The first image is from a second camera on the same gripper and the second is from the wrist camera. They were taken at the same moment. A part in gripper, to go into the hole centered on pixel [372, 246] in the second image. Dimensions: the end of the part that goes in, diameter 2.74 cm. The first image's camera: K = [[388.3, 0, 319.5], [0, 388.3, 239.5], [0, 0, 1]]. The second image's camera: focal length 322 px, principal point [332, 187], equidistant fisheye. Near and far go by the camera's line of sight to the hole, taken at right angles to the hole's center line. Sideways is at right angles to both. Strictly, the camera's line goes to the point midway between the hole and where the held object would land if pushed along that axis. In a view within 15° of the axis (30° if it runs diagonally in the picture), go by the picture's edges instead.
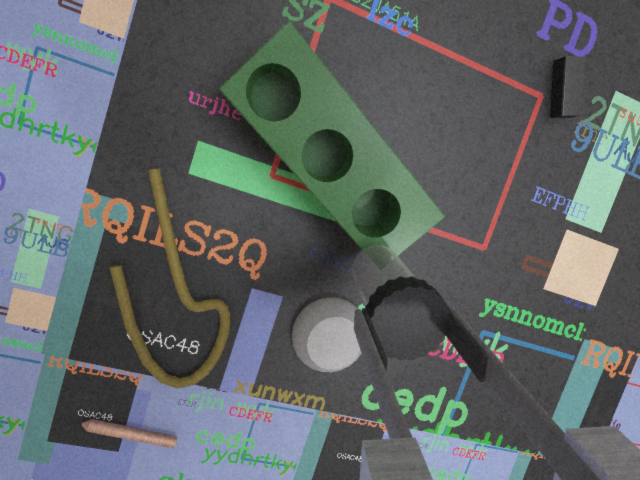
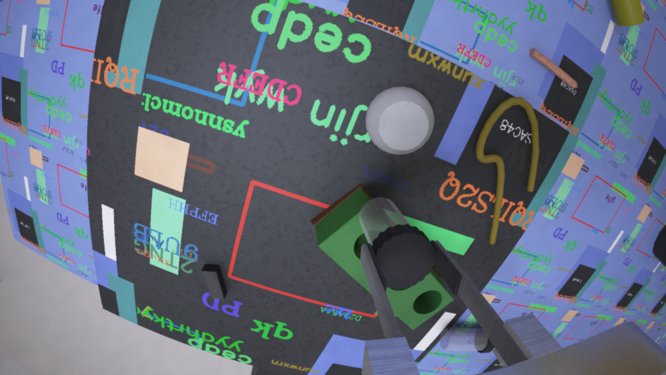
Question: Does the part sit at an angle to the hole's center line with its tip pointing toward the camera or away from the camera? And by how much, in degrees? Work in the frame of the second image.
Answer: Away, 3 degrees
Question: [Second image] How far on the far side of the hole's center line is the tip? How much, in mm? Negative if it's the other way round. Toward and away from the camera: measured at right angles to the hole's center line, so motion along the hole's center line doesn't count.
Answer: -25.8
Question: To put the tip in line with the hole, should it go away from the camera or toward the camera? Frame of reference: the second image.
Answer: Away
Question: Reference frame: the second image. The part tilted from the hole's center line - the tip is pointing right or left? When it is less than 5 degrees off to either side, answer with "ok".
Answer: ok
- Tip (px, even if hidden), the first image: [375, 267]
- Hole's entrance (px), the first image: [376, 213]
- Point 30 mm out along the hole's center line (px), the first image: [388, 225]
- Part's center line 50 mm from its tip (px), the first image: [401, 309]
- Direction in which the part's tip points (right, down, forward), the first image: [-0.09, -0.30, 0.95]
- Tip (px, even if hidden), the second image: [378, 215]
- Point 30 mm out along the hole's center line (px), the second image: [381, 268]
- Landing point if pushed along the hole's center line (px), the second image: [375, 210]
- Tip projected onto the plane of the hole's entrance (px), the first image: [372, 262]
